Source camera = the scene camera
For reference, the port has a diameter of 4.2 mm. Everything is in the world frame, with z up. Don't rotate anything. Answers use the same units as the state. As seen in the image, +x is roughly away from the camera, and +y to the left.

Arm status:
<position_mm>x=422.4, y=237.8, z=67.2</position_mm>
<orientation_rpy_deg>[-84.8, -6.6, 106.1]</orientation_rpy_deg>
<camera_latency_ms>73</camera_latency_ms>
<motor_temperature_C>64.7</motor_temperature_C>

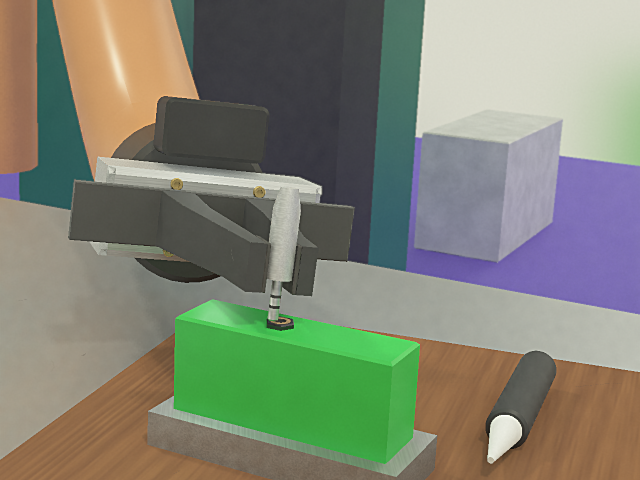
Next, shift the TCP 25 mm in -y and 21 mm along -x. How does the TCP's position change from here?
x=-21.0, y=-25.0, z=0.0
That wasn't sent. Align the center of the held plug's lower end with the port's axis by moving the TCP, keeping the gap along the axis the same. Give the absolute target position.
x=427.0, y=235.3, z=67.2
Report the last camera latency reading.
73 ms
